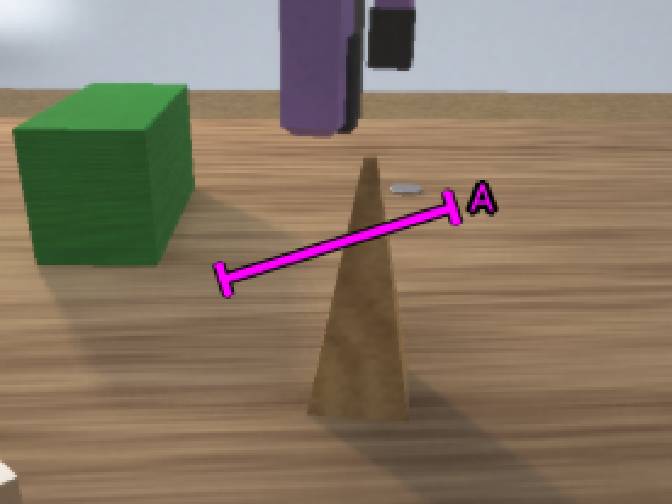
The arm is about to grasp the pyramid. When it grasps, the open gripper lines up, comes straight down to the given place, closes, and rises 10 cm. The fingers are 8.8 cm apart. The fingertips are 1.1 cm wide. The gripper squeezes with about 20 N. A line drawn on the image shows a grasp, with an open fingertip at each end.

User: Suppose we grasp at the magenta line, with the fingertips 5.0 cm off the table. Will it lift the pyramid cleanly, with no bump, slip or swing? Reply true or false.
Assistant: true
